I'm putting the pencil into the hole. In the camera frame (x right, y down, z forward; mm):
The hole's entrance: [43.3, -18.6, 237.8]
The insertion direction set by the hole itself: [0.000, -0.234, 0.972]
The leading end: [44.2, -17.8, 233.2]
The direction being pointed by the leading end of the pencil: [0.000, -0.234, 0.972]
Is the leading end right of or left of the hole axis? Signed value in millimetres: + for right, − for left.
1
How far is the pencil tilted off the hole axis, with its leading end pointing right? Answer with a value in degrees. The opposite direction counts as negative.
0
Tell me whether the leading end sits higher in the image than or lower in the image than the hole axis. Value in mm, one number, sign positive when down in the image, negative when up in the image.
0
